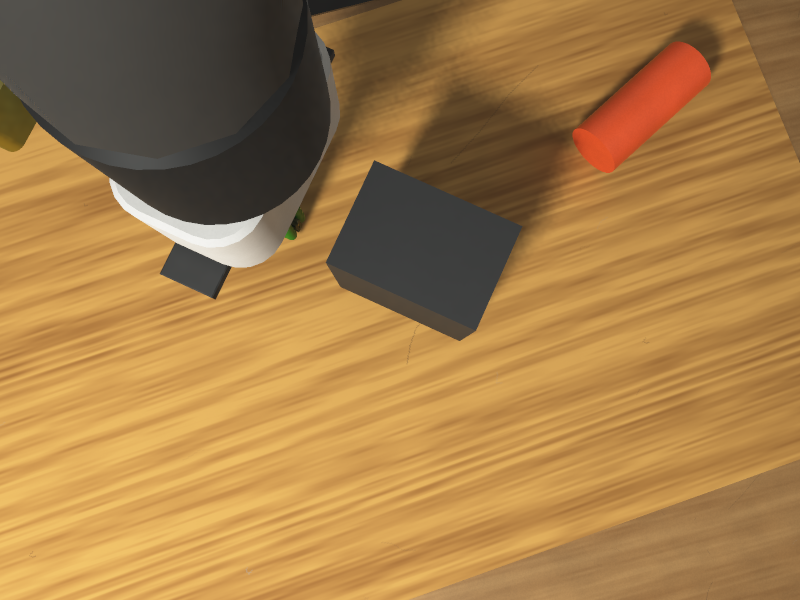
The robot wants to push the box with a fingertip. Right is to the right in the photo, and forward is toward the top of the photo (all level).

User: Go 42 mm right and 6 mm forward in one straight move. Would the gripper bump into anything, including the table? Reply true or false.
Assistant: true
